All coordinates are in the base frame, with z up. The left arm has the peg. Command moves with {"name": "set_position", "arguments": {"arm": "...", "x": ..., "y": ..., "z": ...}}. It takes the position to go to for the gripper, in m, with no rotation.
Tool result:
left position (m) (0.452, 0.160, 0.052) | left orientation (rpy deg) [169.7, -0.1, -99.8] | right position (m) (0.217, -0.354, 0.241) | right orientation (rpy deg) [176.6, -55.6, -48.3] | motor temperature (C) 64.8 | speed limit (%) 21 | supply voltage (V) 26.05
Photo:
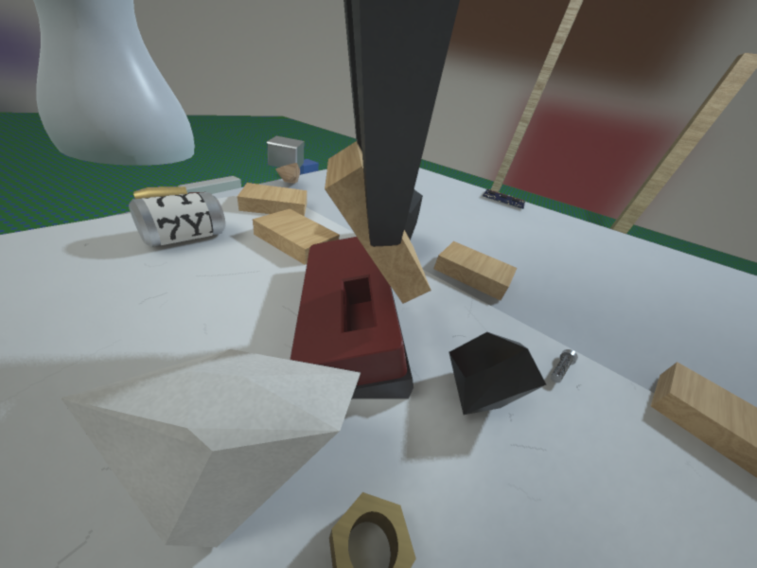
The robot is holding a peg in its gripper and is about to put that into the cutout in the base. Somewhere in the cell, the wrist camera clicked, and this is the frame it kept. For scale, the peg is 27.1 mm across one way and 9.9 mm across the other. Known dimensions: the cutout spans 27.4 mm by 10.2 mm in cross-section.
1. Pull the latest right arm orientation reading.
[176.6, -55.6, -48.3]
